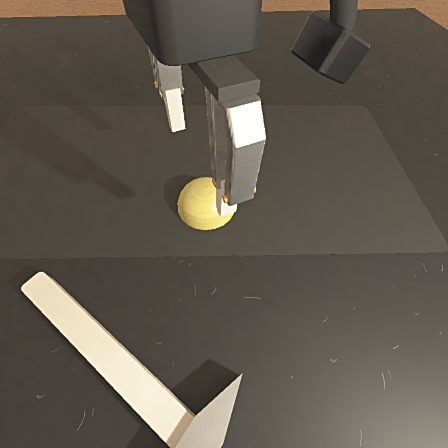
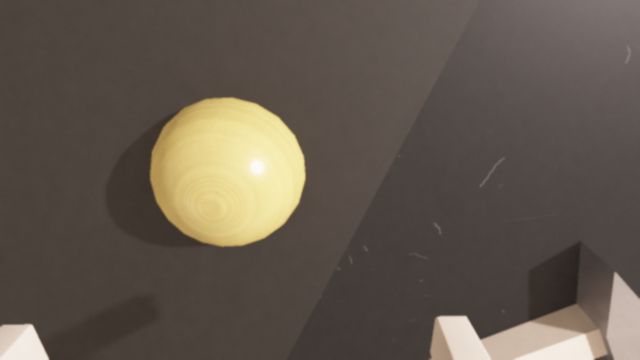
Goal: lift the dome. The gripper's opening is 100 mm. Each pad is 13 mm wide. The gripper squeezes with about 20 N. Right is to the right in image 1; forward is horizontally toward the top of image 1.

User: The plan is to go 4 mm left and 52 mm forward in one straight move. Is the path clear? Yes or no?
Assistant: Yes
